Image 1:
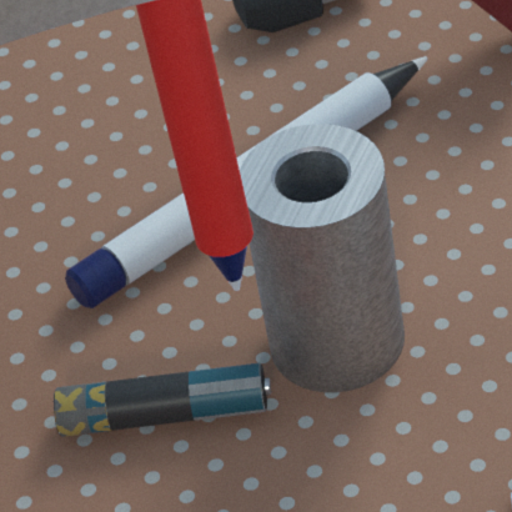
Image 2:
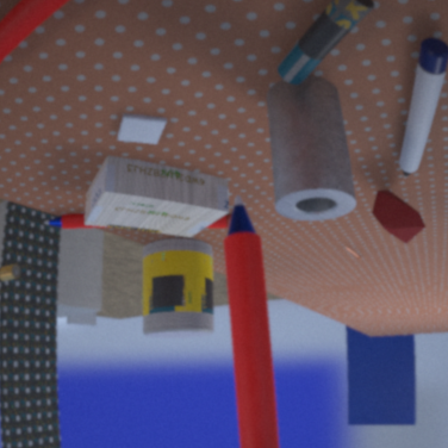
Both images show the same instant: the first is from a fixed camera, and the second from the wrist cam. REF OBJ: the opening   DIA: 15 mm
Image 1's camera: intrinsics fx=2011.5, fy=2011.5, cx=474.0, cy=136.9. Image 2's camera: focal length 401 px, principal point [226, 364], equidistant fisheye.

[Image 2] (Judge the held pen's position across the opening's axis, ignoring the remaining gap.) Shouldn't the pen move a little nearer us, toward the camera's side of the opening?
No

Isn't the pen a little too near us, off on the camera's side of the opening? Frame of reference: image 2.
Yes

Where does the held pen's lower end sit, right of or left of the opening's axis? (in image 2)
Left

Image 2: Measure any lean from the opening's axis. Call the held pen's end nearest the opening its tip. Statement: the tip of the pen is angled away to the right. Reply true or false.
false

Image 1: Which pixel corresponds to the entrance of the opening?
[311, 174]

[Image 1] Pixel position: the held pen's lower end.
[237, 288]

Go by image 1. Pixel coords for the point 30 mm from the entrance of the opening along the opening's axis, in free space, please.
[293, 63]

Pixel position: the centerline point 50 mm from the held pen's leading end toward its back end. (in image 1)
[187, 83]

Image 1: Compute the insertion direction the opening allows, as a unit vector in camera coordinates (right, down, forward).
[0.06, 0.72, 0.69]

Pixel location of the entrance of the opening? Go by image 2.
[315, 206]

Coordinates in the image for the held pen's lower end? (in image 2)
[237, 195]

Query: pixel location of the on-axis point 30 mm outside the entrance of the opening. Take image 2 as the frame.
[322, 285]

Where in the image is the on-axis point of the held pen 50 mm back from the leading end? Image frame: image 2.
[253, 368]

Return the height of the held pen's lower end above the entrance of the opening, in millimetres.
8.6 mm

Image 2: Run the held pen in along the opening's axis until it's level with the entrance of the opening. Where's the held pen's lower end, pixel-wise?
[236, 170]

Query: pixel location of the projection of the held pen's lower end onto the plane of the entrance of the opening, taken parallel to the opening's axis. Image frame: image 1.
[243, 319]

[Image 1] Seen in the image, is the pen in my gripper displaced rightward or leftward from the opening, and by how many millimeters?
Leftward, 18.1 mm

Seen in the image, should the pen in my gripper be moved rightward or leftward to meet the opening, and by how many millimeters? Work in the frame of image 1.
Rightward, 18.1 mm

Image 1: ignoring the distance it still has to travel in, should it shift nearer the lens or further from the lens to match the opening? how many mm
further from the lens, 35.8 mm

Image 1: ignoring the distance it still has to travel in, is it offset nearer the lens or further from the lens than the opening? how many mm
nearer the lens, 35.8 mm
